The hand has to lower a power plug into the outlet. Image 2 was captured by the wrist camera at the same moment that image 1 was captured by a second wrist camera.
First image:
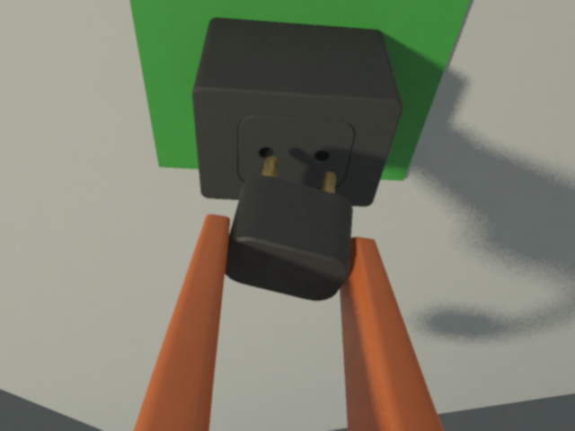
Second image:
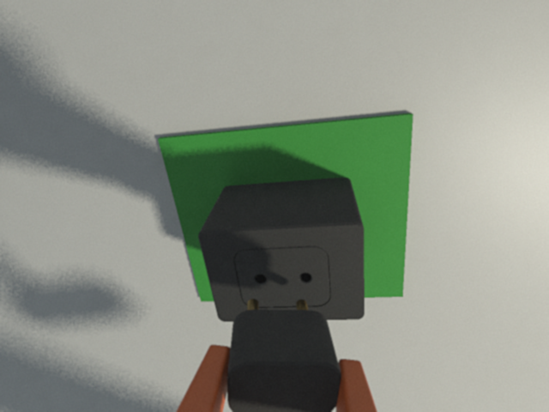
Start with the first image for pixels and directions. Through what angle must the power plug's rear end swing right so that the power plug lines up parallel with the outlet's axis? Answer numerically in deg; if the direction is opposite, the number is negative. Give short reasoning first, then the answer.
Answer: Tip at (301, 167)
30 mm back along its center line: (288, 242)
If it were straight, that would be at (303, 240)
The difference has a component of 15.1 px left
At about 3.58 px/mm, that's 15.1 / 3.58 = 4.2 mm
Its rear end leans asin(4.2 / 30) = 8° that way, so its tip points right
Final answer: 8
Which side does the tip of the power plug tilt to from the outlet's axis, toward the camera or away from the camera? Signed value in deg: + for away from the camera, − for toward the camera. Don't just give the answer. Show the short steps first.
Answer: Tip at (301, 167)
30 mm back along its center line: (288, 242)
If it were straight, that would be at (303, 240)
The difference has a component of 2.0 px away from the camera
At about 2.23 px/mm, that's 2.0 / 2.23 = 0.9 mm
Its rear end leans asin(0.9 / 30) = 2° that way, so its tip points toward the camera
Final answer: -2
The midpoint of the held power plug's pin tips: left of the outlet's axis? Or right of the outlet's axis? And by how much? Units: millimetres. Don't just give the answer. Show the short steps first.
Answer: Tip at (301, 167), outlet at (294, 155)
Gap along the axis ≈ 10.2 mm
Pushed straight in, it lands at (300, 147)
Its miss has a component of 6.7 px right
Scale that way ≈ 2.95 px/mm
Offset = 6.7 / 2.95 = 2.3 mm
Final answer: right, 2.3 mm
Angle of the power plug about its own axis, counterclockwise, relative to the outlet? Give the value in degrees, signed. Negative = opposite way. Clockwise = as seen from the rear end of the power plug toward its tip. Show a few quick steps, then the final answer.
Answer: Across its tip, its midline runs from (266, 158) to (335, 177)
Matched to the outlet, that would run from (265, 162) to (337, 173)
So it's rolled about 9° clockwise
Final answer: -9
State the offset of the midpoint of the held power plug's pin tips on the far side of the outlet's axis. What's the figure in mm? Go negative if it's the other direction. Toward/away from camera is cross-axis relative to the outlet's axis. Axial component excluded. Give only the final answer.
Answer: -3.4
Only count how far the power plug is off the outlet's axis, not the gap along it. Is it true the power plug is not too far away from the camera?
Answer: Yes
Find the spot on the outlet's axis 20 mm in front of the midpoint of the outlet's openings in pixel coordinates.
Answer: (294, 197)
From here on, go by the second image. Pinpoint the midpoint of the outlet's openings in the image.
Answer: (282, 278)
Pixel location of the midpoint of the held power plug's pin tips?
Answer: (277, 302)
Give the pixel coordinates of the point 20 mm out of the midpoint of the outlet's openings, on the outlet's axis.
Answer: (279, 313)
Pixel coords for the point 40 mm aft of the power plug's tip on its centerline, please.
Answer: (284, 392)
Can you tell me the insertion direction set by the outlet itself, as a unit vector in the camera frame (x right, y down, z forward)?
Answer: [0.10, -0.44, 0.89]
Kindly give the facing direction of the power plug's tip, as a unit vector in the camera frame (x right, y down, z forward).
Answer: [-0.03, -0.39, 0.92]
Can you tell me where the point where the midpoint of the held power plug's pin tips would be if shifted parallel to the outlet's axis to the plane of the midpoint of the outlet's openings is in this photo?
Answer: (279, 285)
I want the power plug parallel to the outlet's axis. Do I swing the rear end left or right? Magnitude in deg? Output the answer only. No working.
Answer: left, 7°
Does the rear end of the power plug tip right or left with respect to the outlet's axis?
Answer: right
